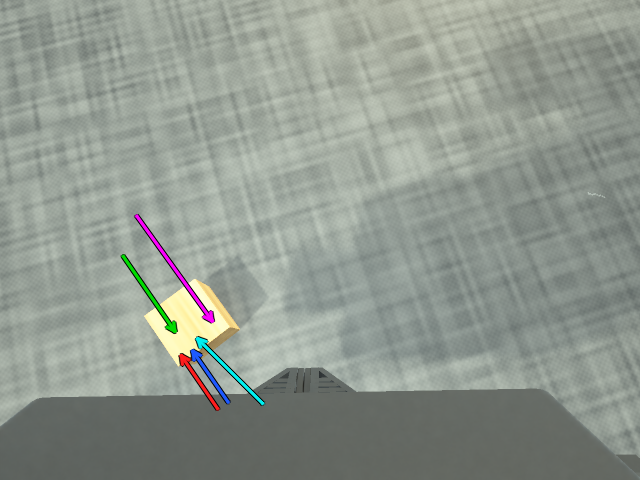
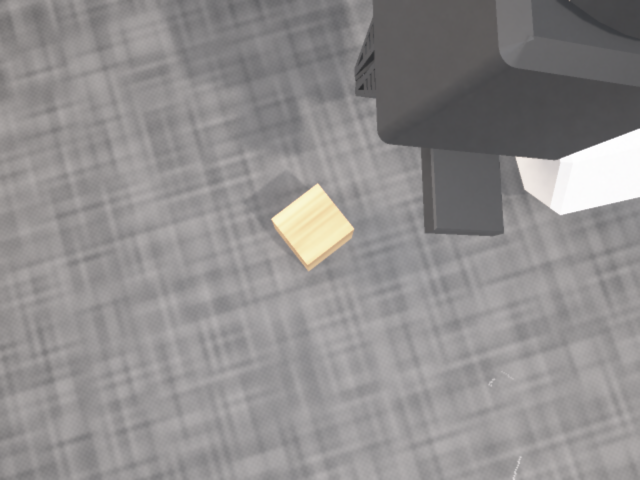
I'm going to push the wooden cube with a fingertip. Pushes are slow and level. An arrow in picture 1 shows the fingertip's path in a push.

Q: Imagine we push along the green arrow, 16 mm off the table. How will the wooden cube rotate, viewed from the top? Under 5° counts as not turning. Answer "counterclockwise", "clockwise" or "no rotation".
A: counterclockwise
